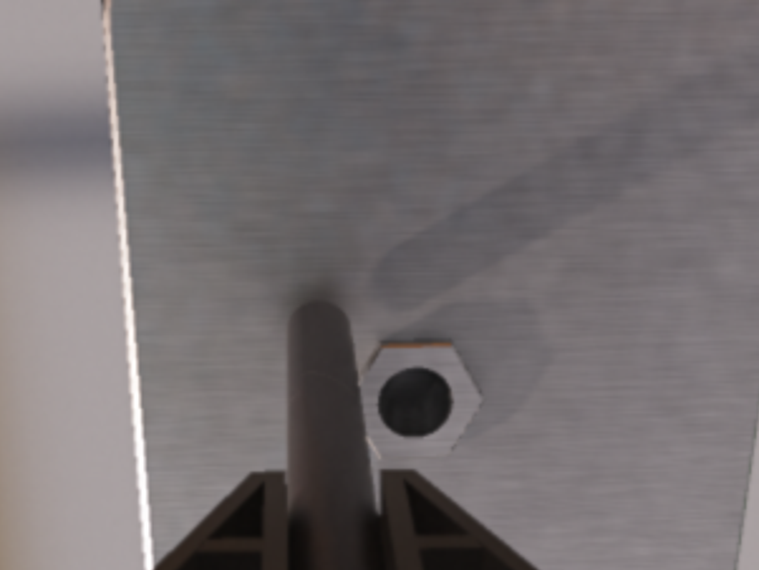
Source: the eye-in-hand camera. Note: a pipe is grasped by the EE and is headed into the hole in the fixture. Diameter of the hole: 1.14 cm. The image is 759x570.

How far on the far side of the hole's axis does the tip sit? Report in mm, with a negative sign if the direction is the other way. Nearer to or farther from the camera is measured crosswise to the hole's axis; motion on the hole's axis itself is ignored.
-14.6

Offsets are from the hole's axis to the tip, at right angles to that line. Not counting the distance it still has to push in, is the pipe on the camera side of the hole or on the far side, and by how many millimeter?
On the camera side, 14.6 mm.

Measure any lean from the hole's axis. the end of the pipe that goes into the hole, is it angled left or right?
right

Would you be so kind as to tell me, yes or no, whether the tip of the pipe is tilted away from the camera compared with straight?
No

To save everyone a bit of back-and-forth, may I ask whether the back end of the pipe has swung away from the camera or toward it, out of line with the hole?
Away
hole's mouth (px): (415, 403)
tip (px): (318, 332)
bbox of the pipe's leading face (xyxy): [286, 301, 351, 363]
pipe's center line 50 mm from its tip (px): (330, 493)
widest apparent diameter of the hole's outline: 76 px
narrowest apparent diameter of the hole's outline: 70 px
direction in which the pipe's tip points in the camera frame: [-0.03, -0.44, 0.90]

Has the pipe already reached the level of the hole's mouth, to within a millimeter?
yes
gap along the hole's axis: 0.4 mm
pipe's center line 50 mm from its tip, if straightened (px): (343, 479)
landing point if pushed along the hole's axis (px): (318, 331)
